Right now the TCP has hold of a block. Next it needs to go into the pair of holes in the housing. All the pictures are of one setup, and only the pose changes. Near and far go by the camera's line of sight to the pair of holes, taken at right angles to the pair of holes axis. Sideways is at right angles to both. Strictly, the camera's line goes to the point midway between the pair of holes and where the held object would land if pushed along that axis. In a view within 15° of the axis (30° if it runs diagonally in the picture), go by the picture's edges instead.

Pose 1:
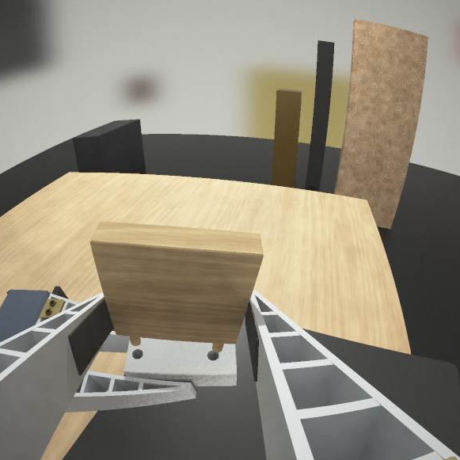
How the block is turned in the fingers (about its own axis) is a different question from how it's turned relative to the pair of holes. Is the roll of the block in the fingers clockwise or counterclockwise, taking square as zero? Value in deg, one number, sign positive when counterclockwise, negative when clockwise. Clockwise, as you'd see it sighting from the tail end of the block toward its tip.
0
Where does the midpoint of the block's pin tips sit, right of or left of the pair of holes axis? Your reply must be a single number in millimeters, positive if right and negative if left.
2.6
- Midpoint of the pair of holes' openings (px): (174, 355)
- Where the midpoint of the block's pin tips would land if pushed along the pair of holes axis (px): (179, 355)

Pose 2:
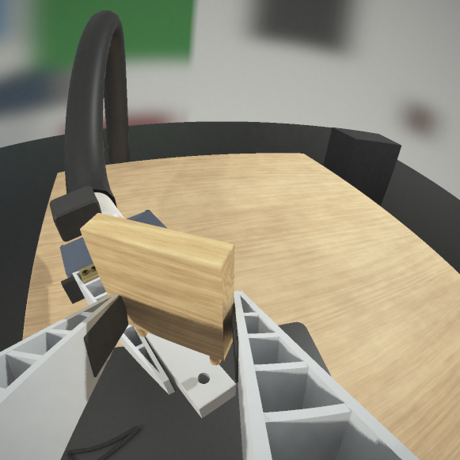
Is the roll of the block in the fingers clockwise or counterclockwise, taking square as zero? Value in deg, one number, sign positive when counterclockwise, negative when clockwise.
-23
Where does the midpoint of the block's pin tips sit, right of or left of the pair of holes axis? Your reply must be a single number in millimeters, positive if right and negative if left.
-1.5
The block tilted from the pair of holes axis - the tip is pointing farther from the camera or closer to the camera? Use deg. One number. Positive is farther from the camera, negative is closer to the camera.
0
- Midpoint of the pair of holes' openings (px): (181, 349)
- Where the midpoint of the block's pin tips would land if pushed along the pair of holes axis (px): (179, 354)

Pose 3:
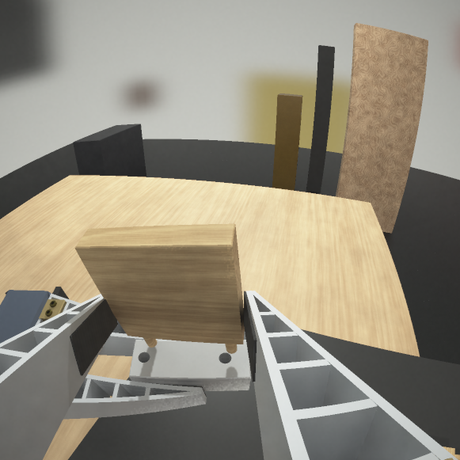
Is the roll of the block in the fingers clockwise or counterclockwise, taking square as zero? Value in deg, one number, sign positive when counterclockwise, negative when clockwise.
-8
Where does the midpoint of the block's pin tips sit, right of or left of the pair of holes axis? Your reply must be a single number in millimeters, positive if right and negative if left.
5.1
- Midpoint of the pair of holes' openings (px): (183, 358)
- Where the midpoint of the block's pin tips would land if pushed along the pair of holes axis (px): (191, 350)

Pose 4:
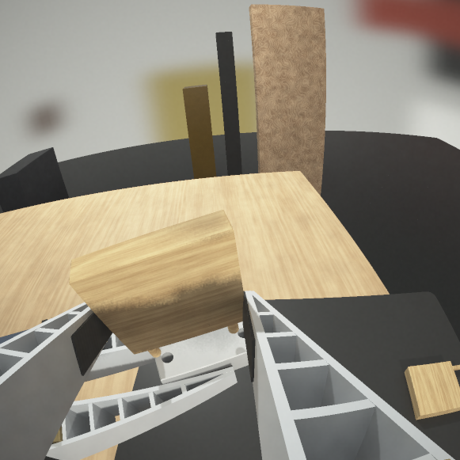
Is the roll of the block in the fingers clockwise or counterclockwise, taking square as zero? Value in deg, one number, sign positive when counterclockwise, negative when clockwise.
15
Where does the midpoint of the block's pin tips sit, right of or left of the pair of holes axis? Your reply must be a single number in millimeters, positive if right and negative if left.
-5.4
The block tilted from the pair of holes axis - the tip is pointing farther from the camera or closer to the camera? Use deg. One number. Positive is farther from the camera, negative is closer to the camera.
3
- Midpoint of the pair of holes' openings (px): (205, 345)
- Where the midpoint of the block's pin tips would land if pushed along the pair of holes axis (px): (195, 345)

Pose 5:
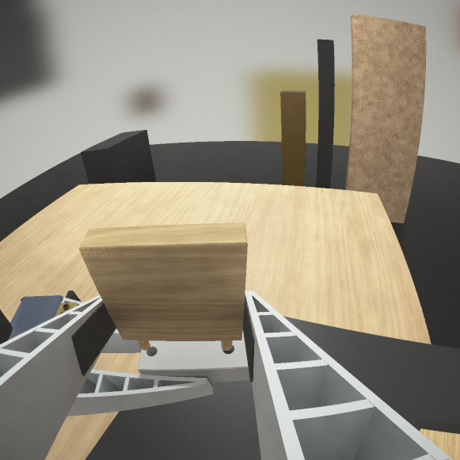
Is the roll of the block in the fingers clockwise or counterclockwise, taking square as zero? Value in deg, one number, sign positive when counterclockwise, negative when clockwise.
0
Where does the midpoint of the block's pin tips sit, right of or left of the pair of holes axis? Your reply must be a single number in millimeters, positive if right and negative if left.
-1.3
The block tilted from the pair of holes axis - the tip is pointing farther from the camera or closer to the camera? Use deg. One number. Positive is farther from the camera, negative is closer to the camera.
2
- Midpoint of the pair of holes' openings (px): (189, 350)
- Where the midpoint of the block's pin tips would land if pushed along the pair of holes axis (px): (188, 354)

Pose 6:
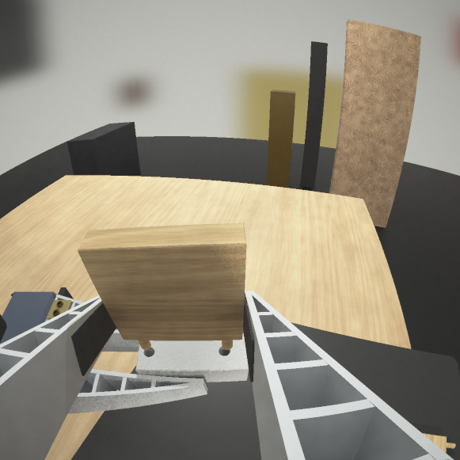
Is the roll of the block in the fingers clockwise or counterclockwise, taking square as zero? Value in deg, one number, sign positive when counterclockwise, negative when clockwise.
0
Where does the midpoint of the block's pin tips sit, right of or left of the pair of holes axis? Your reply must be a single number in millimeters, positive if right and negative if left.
0.7
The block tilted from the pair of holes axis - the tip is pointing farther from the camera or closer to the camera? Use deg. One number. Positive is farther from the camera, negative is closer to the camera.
0
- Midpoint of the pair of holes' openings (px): (186, 352)
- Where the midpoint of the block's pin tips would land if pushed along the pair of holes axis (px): (188, 357)

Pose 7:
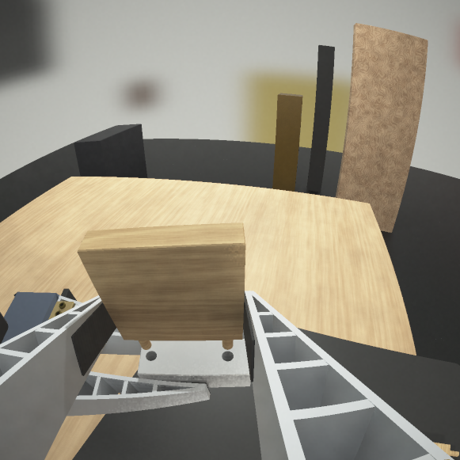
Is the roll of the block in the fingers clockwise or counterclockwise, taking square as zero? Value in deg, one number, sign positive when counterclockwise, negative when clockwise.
0
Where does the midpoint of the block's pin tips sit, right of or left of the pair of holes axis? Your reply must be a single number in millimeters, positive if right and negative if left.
0.1
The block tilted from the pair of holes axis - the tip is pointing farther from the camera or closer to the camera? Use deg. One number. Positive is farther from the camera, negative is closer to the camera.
0
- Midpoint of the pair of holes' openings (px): (188, 356)
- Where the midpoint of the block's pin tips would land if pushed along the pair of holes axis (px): (189, 356)

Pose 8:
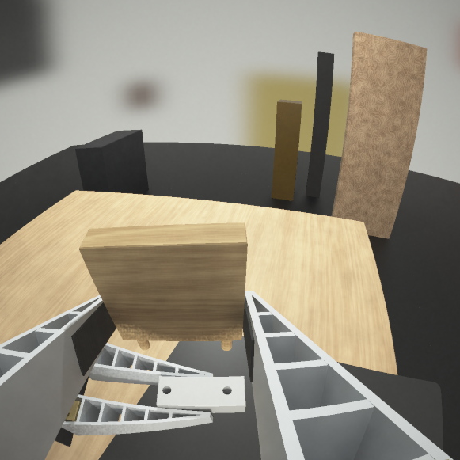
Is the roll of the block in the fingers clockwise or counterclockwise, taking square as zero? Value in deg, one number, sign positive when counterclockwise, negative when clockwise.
0
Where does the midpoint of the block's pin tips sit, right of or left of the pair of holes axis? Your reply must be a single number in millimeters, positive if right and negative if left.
0.0
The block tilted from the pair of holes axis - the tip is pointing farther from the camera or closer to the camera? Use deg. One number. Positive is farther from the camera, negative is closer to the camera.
0
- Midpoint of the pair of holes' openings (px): (196, 390)
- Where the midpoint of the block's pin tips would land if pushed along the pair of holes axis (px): (196, 390)
